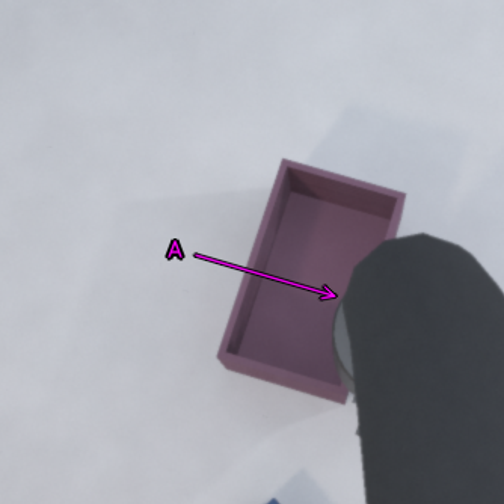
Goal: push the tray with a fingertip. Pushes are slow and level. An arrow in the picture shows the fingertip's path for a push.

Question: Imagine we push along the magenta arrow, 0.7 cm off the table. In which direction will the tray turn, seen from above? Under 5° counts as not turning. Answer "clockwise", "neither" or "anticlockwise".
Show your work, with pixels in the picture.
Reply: The push goes from [195, 255] to [334, 296].
In the picture, it goes mostly right.
The center of mass is at [314, 285]. Projected to the push's height, it's at [315, 289].
The push's line passes through the center of mass.
Pushing right, through the center of mass, slides it with almost no turn.
Answer: neither
